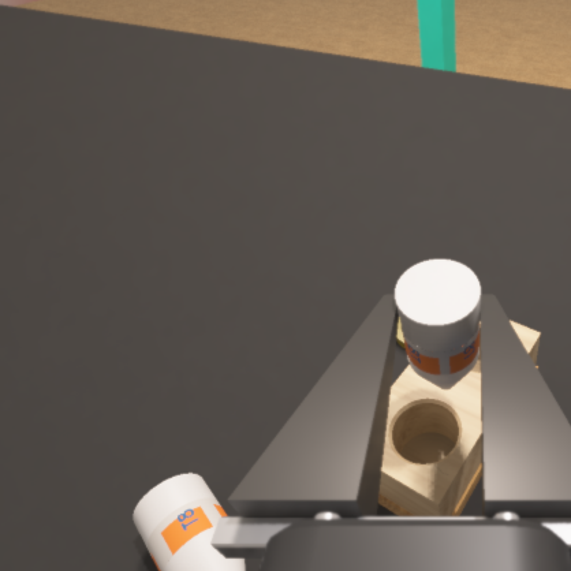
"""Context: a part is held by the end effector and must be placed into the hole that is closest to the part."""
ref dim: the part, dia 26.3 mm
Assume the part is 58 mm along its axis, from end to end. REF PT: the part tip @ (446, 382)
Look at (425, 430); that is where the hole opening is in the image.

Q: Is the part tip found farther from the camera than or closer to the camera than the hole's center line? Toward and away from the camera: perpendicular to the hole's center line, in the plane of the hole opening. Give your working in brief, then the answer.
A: Bottom at (446, 382), hole at (425, 430)
Gap along the axis ≈ 14.9 mm
Pushed straight in, it lands at (447, 403)
Its miss has a component of 24.4 px farther from the camera
Scale that way ≈ 2.13 px/mm
Offset = 24.4 / 2.13 = 11.5 mm
=> Farther

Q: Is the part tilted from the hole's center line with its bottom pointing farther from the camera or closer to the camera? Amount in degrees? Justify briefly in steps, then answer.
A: If it were straight, the part would be seen about 35° from end-on
It's seen about 29° from end-on
Its tail end leans 35 - 29 = 6° closer to the camera, so its bottom points farther from the camera
=> 6 deg farther

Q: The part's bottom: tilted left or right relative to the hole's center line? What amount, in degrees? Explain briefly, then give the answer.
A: Bottom at (446, 382)
50 mm back along its center line: (439, 306)
If it were straight, that would be at (440, 295)
The difference has a component of 2.8 px left
At about 3.07 px/mm, that's 2.8 / 3.07 = 0.9 mm
Its tail end leans asin(0.9 / 50) = 1° that way, so its bottom points right
=> 1 deg right
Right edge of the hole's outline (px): (458, 426)
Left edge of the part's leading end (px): (438, 383)
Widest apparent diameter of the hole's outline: 68 px
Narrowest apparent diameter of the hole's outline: 60 px
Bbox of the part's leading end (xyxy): [438, 375, 454, 390]
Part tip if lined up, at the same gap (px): (422, 410)
